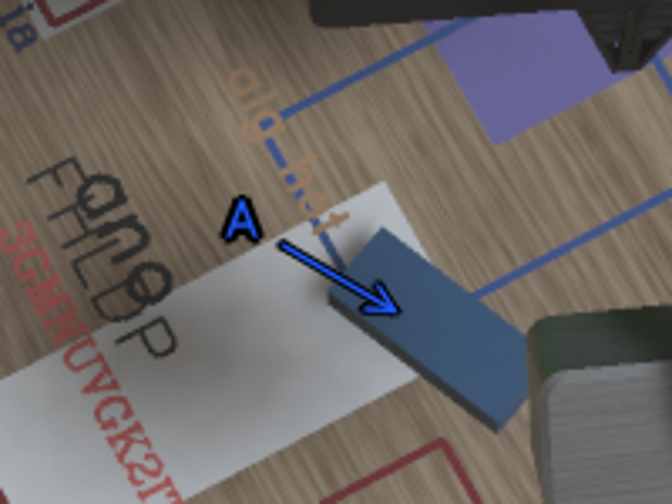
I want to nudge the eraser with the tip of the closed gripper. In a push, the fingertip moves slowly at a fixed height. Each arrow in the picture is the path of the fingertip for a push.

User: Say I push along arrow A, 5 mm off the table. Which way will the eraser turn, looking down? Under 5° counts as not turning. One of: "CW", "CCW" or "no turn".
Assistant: no turn
